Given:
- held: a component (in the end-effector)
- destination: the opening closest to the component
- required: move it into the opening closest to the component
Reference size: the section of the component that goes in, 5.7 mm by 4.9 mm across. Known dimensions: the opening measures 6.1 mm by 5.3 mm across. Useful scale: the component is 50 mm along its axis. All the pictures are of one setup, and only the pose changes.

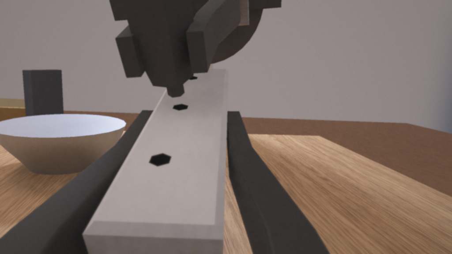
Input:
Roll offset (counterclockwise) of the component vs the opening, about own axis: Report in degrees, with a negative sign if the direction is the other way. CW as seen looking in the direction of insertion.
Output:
-21

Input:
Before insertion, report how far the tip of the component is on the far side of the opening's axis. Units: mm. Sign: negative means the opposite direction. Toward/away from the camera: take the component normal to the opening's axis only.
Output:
-4

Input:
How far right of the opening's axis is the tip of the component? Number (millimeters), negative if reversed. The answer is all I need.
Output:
-1

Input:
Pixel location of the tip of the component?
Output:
[176, 94]

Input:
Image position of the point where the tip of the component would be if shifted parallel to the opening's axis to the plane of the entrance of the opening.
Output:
[177, 111]

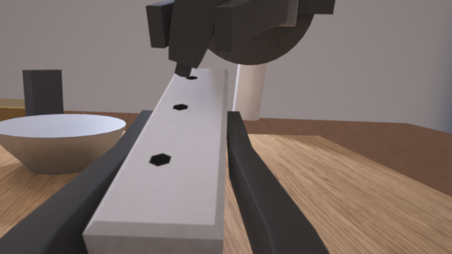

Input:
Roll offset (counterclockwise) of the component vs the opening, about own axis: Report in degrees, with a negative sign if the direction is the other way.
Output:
-3

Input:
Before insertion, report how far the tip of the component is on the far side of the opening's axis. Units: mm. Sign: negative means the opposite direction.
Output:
-1

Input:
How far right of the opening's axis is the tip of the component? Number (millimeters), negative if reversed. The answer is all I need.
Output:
1

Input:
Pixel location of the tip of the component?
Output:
[182, 74]

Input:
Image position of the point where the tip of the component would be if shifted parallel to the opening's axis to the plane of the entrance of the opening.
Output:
[183, 108]

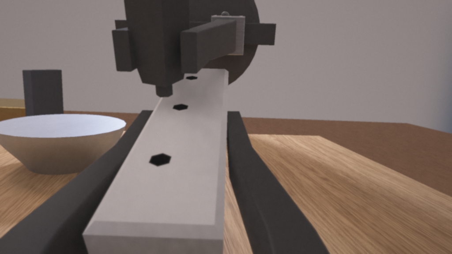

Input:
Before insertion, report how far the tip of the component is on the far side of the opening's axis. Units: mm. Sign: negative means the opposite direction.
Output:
-1

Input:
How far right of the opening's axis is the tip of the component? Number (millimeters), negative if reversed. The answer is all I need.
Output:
-5

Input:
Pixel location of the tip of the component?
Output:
[164, 95]

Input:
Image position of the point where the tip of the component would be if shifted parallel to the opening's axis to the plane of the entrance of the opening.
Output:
[165, 109]

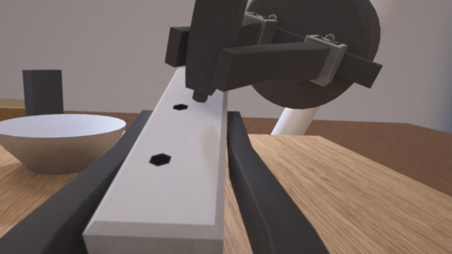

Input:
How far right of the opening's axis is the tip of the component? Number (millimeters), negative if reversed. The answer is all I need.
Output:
7

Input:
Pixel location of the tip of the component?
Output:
[199, 99]

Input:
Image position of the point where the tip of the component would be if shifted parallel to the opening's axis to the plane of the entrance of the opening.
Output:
[199, 107]
